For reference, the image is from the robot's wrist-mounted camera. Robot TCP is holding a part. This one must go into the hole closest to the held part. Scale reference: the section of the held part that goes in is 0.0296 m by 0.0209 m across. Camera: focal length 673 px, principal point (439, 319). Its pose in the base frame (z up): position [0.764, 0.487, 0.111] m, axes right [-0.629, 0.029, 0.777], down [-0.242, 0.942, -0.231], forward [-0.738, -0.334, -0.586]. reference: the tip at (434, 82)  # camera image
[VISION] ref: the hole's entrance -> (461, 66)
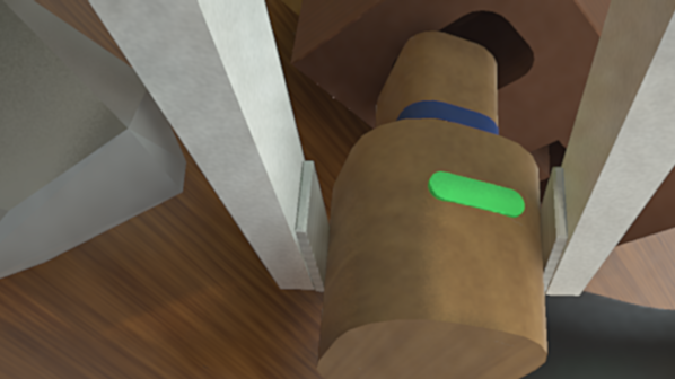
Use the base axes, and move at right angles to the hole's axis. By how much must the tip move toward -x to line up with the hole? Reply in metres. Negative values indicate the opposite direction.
0.0004
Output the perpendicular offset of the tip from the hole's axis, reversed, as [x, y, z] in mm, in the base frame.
[-0.4, 0.0, 7.3]
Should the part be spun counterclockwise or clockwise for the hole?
Clockwise
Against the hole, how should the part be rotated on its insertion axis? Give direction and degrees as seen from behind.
Clockwise 28°
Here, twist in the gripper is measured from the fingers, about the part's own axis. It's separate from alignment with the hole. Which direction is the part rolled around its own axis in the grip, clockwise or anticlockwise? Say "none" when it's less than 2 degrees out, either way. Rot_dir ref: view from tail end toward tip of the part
Clockwise
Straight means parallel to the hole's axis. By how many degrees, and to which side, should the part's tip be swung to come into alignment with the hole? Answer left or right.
2 degrees, right
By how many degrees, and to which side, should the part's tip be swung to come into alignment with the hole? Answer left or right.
2 degrees, right
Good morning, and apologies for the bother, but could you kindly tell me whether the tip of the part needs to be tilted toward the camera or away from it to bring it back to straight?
Away
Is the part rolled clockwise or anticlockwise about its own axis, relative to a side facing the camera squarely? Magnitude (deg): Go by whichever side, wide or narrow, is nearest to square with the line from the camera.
Clockwise, 22 degrees
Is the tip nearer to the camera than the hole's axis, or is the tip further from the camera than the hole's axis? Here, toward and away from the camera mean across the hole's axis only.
Further
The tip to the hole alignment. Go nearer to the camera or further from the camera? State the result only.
Nearer
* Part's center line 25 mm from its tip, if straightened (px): (428, 174)
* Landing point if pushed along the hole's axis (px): (434, 79)
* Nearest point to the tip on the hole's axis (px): (461, 69)
